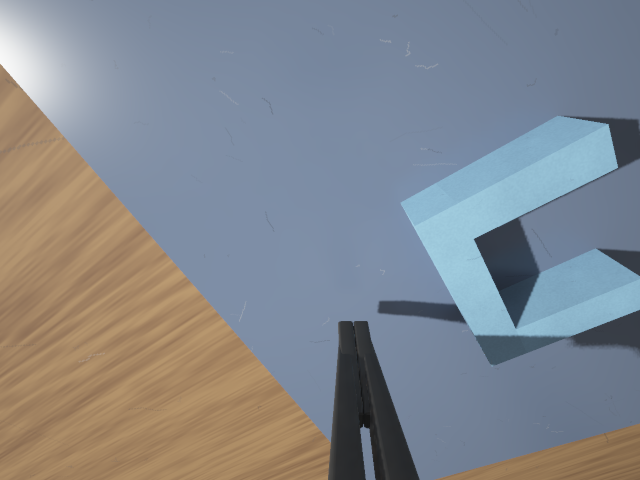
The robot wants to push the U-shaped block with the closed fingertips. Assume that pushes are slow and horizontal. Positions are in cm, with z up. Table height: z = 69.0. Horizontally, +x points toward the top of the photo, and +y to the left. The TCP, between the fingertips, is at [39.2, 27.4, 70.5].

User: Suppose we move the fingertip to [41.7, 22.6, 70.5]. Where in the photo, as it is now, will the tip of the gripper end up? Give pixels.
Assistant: [488, 275]

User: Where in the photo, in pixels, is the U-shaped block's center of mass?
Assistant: [505, 260]

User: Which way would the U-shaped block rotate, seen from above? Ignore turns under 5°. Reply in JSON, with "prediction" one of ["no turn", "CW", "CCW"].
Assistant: {"prediction": "no turn"}
